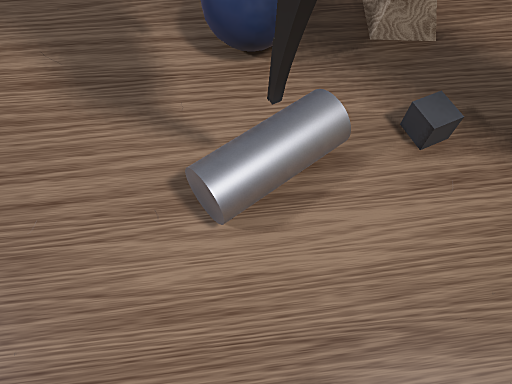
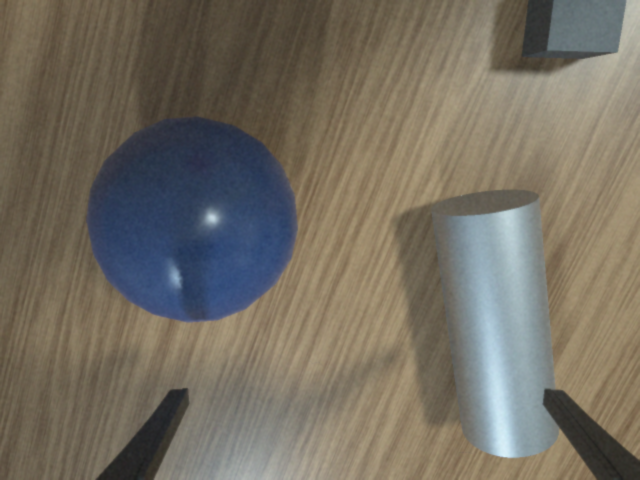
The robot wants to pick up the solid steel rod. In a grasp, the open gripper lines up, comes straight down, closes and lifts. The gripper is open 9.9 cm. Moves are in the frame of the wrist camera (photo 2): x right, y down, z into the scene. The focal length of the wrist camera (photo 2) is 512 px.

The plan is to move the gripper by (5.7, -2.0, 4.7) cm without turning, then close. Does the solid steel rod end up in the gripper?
Yes

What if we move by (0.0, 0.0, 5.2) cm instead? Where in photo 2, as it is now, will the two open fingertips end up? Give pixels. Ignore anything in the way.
(223, 354) and (483, 354)

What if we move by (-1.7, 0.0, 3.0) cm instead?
(161, 369) and (454, 369)

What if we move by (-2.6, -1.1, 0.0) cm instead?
(98, 356) and (450, 356)
